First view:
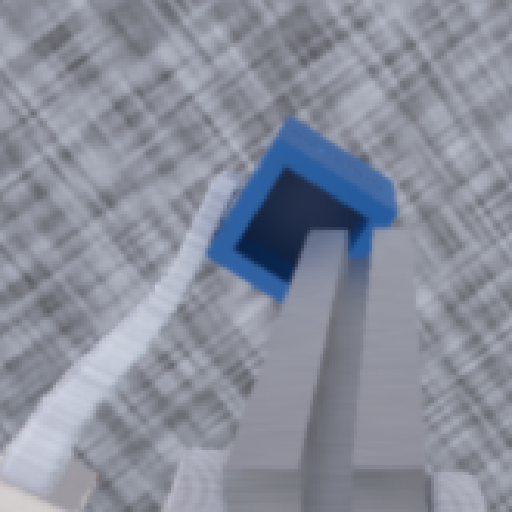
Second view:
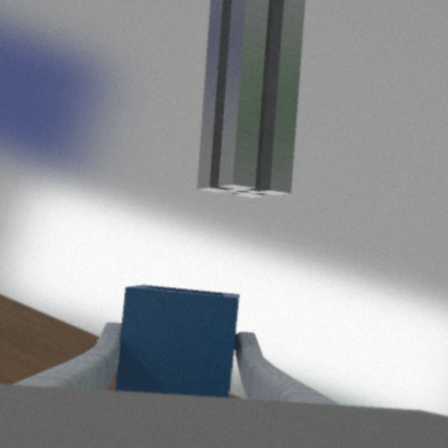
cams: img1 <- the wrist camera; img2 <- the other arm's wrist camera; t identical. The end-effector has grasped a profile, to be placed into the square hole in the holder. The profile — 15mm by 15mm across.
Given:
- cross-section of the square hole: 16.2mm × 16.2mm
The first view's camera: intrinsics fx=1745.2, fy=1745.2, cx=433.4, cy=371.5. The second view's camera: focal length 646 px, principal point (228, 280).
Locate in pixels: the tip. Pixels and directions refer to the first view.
(361, 278)
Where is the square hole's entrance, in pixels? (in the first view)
(301, 234)
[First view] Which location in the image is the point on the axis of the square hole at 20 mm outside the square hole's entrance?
(297, 254)
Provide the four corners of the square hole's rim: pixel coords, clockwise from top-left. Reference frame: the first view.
(285, 165), (370, 219), (317, 302), (232, 249)
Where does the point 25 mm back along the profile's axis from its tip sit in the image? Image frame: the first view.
(358, 307)
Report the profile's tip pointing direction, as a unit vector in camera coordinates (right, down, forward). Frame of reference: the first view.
[-0.02, -0.21, 0.98]
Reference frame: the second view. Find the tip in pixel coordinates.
(243, 191)
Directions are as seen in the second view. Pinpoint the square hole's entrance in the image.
(187, 290)
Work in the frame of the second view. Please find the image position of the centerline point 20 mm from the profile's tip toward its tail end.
(249, 100)
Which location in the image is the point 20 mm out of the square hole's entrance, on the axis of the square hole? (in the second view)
(196, 198)
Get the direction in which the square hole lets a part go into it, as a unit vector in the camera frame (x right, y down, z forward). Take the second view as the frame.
[-0.10, 1.00, 0.02]
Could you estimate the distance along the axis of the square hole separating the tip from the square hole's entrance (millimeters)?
22.8
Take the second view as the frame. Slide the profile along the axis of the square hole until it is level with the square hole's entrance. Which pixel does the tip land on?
(233, 294)
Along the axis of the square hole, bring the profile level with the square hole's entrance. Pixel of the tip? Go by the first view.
(361, 254)
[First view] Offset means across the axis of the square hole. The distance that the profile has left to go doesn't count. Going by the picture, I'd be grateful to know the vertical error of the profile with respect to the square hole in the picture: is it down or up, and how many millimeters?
Down, 3.4 mm
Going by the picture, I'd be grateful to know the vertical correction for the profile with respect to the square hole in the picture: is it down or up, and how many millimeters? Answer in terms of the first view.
Up, 3.4 mm
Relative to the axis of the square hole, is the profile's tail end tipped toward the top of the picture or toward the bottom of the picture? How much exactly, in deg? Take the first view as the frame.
1° up
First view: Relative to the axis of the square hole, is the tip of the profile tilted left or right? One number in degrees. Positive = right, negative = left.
1
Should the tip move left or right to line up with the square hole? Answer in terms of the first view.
Left
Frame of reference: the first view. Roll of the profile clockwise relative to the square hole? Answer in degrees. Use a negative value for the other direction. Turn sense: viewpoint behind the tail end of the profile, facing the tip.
-34
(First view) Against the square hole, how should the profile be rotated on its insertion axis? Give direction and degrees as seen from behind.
Clockwise 34°
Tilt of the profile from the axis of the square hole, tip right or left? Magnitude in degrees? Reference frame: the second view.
1° right
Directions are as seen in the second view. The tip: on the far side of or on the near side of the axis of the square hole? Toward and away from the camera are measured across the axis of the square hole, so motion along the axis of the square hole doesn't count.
Far side
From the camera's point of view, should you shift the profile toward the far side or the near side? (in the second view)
The near side
